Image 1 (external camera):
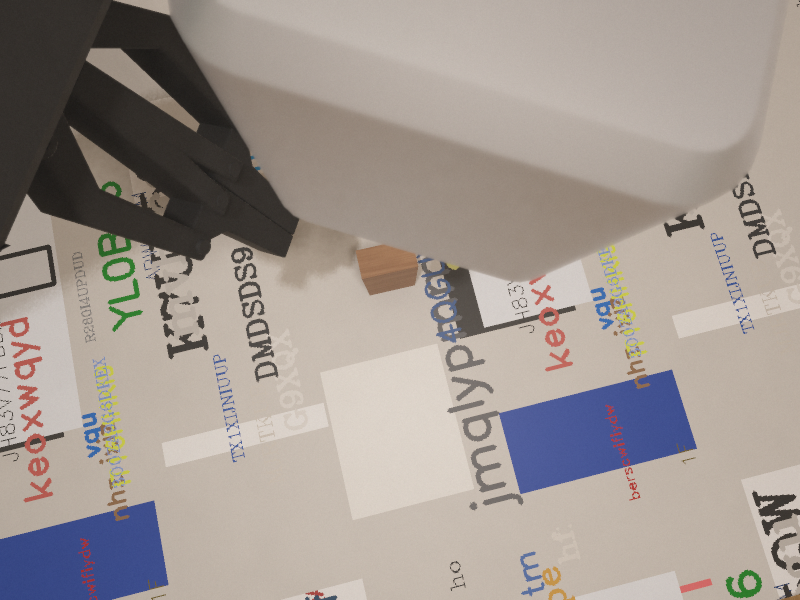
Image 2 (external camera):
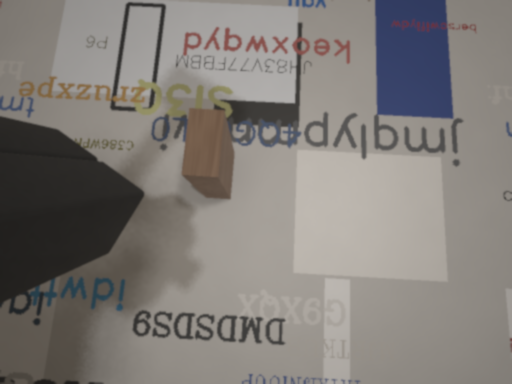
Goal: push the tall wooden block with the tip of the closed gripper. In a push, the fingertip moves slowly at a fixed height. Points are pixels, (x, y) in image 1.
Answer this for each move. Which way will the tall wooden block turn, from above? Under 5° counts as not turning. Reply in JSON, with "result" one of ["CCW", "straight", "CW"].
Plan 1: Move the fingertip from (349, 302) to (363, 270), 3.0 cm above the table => {"result": "CW"}
